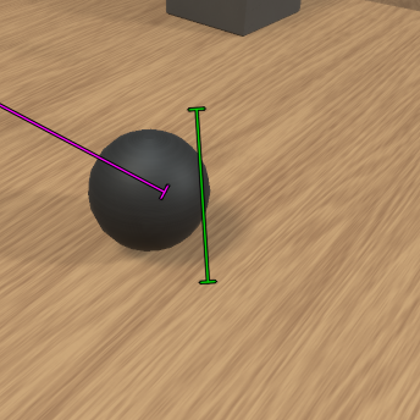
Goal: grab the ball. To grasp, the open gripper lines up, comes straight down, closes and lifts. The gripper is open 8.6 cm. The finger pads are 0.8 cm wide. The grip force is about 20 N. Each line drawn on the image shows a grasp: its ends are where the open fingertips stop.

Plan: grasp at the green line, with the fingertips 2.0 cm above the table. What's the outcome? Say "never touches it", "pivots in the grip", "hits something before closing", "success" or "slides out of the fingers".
slides out of the fingers
